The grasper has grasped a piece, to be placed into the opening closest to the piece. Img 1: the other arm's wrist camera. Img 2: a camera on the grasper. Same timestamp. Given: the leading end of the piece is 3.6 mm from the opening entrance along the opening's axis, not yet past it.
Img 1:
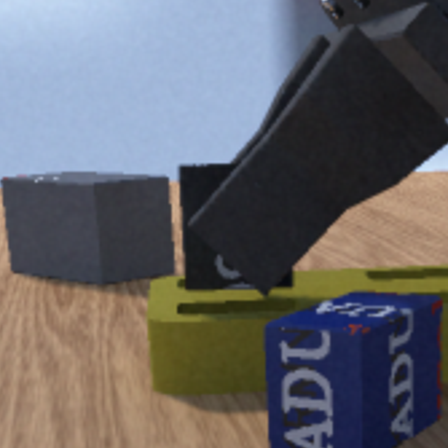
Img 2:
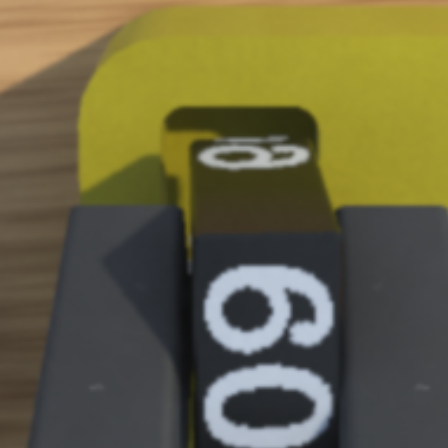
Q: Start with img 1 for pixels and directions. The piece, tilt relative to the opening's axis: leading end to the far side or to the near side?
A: Near side

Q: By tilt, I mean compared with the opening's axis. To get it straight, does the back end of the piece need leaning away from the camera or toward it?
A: Toward the camera

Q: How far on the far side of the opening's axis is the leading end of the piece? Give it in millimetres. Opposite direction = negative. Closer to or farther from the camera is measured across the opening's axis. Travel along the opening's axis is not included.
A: 1

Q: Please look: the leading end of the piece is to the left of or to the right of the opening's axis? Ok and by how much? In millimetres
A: 0 mm
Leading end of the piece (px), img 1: (238, 287)
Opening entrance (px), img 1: (239, 306)
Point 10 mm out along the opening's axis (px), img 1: (236, 254)
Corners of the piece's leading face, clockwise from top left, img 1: (185, 286), (290, 282), (294, 287), (185, 291)
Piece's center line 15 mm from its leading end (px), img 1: (235, 207)
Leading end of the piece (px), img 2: (250, 259)
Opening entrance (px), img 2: (240, 243)
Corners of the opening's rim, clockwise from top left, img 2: (160, 105), (319, 105), (317, 376), (163, 376)
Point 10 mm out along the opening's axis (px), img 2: (238, 286)
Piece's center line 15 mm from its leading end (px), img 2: (261, 332)
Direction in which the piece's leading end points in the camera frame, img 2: [-0.06, -0.19, 0.98]
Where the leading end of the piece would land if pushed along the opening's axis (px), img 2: (251, 244)
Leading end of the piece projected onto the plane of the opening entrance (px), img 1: (239, 305)
